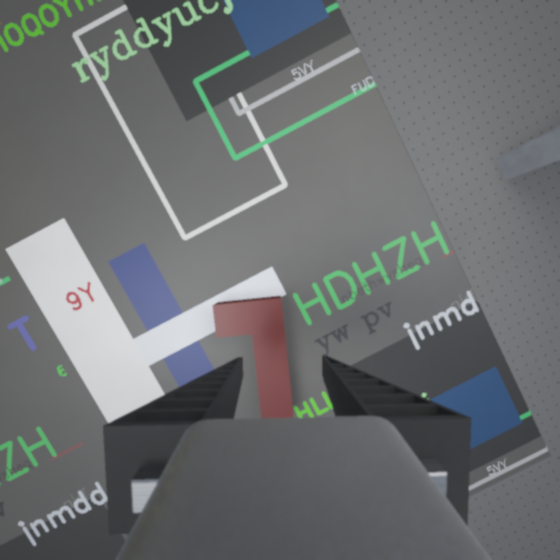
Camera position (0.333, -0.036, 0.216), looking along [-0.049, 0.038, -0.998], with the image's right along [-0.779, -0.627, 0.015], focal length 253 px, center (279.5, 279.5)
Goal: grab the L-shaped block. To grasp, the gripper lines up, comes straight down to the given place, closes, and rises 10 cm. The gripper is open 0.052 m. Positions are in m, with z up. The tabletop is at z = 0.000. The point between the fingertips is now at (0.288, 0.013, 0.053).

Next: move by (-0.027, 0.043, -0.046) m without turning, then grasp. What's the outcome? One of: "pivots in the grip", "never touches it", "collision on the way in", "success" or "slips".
success

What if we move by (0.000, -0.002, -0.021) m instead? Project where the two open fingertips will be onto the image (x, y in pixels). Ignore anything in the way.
(248, 353) and (319, 351)

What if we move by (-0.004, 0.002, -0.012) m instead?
(247, 365) and (321, 364)

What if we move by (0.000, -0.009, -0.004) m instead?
(251, 354) and (328, 353)
